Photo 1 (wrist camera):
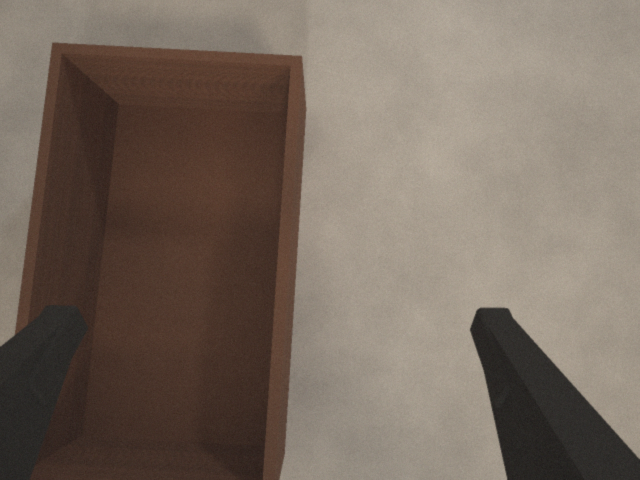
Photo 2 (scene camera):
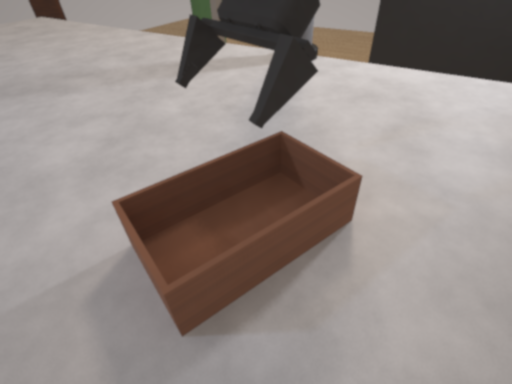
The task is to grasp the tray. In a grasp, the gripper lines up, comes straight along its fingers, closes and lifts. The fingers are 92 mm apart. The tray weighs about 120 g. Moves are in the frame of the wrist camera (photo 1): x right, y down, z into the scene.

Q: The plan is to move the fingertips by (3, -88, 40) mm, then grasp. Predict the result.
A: The fingers miss it, and close on air.

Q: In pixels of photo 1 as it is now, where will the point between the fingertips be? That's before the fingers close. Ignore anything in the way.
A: (299, 31)

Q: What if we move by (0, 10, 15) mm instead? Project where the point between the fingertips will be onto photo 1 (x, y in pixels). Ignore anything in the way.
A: (283, 342)

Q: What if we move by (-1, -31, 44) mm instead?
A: (286, 203)

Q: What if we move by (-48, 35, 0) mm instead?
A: (74, 465)

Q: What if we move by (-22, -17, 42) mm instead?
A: (226, 243)

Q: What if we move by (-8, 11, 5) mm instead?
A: (247, 359)

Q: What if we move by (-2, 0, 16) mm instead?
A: (277, 306)
